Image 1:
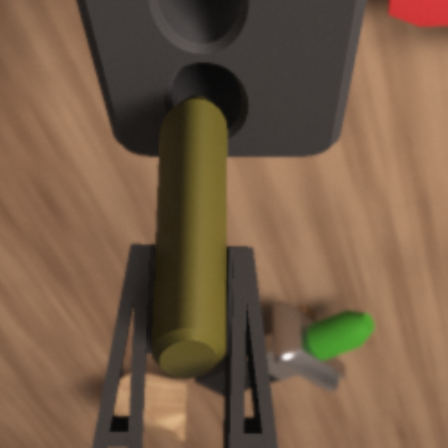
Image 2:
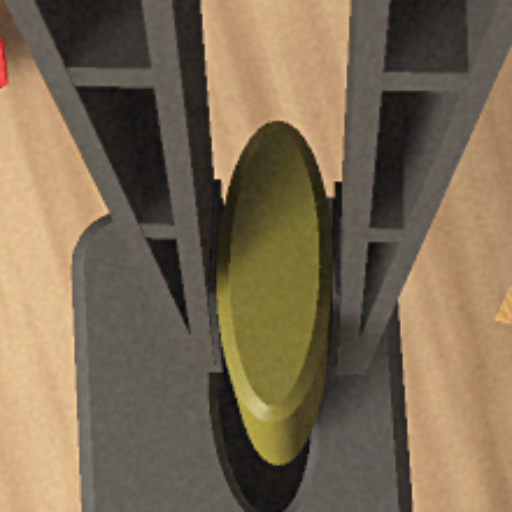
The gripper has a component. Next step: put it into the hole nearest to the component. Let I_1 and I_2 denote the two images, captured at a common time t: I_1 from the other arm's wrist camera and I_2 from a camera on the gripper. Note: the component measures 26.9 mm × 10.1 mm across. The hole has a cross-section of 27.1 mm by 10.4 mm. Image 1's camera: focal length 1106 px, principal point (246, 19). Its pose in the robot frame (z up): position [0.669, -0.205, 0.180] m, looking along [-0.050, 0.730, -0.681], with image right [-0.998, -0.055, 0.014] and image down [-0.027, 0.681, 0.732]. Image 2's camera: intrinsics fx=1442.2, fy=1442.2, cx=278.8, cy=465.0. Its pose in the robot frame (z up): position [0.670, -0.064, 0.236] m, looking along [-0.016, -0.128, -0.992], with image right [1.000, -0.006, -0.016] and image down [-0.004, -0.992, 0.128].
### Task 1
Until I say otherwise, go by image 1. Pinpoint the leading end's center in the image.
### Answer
(193, 129)

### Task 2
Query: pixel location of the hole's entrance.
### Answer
(206, 105)

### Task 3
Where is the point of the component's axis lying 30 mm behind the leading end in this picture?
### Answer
(188, 329)

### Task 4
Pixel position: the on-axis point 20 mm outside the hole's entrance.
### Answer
(204, 237)

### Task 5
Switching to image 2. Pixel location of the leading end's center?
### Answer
(280, 344)

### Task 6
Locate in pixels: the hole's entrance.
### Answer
(264, 392)

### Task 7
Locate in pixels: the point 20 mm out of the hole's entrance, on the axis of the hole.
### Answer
(258, 356)

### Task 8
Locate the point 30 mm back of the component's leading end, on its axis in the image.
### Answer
(275, 278)

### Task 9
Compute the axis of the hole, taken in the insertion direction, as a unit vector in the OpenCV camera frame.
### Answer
[0.02, 0.13, 0.99]

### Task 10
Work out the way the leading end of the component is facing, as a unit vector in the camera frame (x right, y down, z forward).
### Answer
[0.02, 0.11, 0.99]

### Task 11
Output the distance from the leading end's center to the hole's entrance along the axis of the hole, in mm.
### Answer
1.7 mm

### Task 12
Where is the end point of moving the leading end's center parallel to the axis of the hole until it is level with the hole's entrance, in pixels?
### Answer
(281, 347)

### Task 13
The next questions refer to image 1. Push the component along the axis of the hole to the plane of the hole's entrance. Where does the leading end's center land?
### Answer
(193, 119)

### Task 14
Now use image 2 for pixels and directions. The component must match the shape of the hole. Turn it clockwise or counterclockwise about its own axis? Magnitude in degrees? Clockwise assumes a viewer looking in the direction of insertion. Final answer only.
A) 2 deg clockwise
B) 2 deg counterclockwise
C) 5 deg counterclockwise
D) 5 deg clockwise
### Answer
C

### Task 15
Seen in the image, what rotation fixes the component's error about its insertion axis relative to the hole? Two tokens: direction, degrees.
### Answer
anticlockwise 5

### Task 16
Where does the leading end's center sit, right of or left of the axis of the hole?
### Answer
Right

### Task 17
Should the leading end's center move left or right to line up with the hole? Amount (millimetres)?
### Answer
Left, 1.8 mm

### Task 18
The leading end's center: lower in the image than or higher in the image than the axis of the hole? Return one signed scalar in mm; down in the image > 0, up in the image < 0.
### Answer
-5.1

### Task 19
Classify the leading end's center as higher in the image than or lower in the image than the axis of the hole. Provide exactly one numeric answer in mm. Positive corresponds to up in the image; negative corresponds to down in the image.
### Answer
5.1

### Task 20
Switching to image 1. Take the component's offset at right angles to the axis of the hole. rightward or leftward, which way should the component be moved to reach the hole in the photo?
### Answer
rightward

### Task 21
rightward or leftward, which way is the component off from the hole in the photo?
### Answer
leftward
